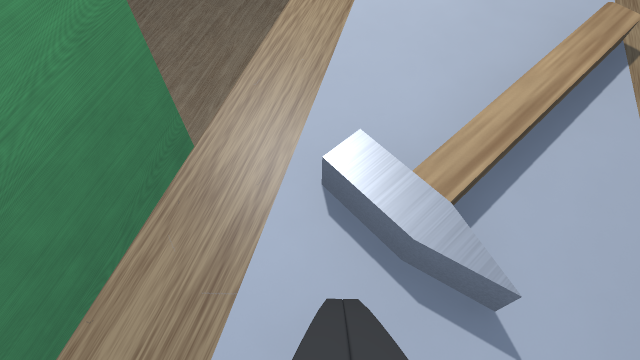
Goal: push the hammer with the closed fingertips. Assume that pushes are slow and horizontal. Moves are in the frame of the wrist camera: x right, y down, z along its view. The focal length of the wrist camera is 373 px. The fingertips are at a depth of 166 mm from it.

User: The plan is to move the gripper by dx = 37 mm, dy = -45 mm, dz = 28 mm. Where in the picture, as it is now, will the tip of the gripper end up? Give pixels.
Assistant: (410, 199)

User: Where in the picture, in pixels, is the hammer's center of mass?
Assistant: (419, 192)

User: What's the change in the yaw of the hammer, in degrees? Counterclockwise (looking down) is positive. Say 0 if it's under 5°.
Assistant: 0
